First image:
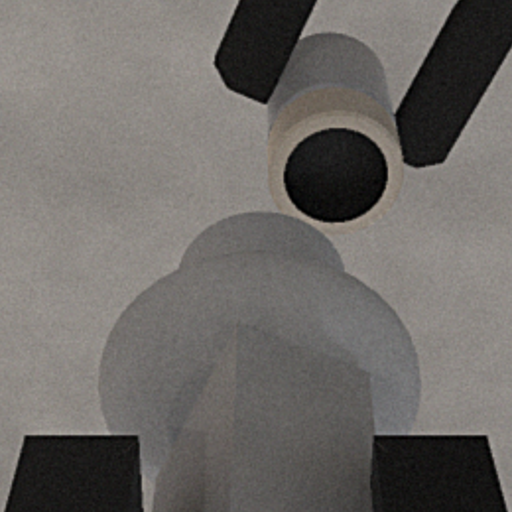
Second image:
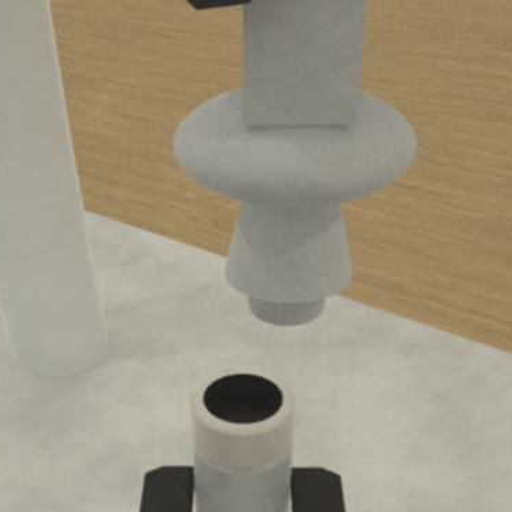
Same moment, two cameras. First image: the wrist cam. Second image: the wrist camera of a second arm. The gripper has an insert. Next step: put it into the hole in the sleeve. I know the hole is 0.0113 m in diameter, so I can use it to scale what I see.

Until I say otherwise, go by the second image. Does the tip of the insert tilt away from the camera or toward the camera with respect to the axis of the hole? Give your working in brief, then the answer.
If it were straight, the insert would be seen about 58° from end-on
It's seen about 60° from end-on
Its back end leans 60 - 58 = 2° away from the camera, so its tip points toward the camera
Answer: Toward

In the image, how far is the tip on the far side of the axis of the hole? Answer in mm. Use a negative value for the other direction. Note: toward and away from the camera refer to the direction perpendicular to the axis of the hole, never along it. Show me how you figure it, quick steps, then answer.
The second image: tip at (286, 307), hole at (242, 397)
The first image: tip at (262, 256), hole at (335, 176)
Let g be the gap along the axis, d the offset away from the second image's camera, and s the offset to the right in the second image
s ≈ 5.6 mm
In the second image it looks 12.5 mm out along the axis: 0.78 g + 0.63 d - 0.02 s = 12.5
In the first image it looks -8.4 mm across the axis (right is positive): -0.55 d - 0.83 s = -8.4
Solving: g = 10.7 mm, d = 6.8 mm
Answer: 6.8

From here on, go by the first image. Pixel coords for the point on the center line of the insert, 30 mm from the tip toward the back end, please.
(258, 446)

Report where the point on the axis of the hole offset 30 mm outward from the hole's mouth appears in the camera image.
(352, 329)

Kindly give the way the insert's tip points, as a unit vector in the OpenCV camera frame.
[0.01, -0.64, 0.77]

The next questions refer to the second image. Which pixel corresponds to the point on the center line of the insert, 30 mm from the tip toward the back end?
(295, 76)

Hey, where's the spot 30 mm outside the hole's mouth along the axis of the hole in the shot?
(244, 195)

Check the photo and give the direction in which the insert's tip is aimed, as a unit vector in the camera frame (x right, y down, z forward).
[0.02, 0.79, 0.61]

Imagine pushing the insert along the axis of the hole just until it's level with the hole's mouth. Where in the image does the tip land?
(283, 369)

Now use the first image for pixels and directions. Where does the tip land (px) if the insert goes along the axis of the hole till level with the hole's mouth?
(261, 206)
